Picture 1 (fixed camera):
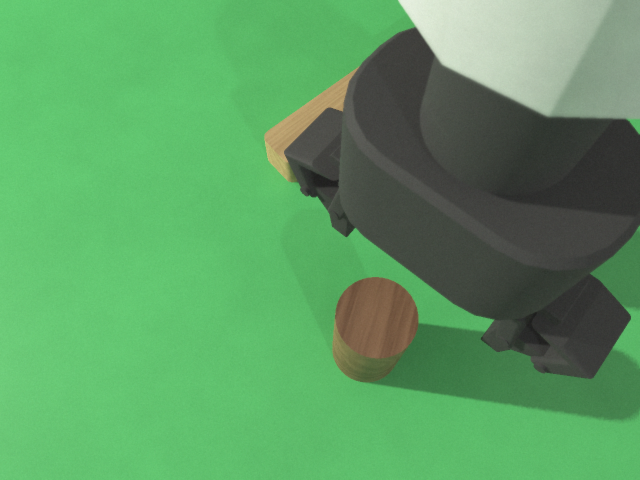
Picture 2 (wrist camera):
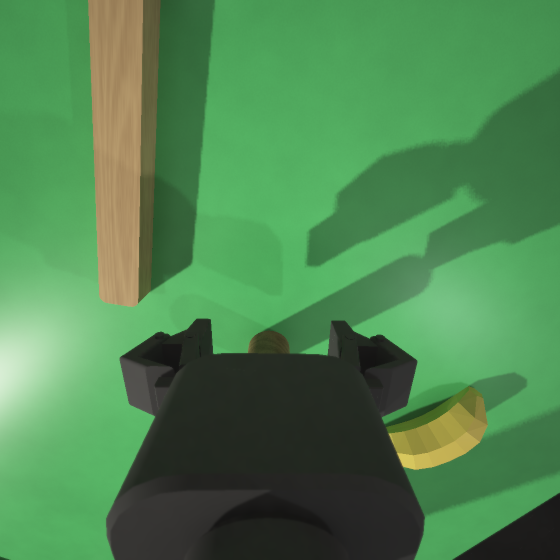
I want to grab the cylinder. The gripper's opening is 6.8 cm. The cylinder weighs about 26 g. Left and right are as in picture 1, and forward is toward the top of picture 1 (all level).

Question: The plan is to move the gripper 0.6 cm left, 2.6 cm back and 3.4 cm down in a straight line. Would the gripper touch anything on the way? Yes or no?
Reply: Yes
